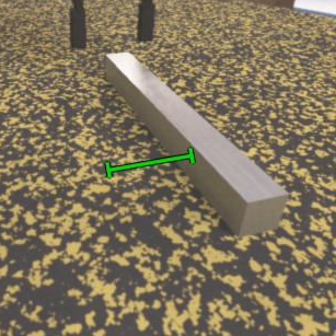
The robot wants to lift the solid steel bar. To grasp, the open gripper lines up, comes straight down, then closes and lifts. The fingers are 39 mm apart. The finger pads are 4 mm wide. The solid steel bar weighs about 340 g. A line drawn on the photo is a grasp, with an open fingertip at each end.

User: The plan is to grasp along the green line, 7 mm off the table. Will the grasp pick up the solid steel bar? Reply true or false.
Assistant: false
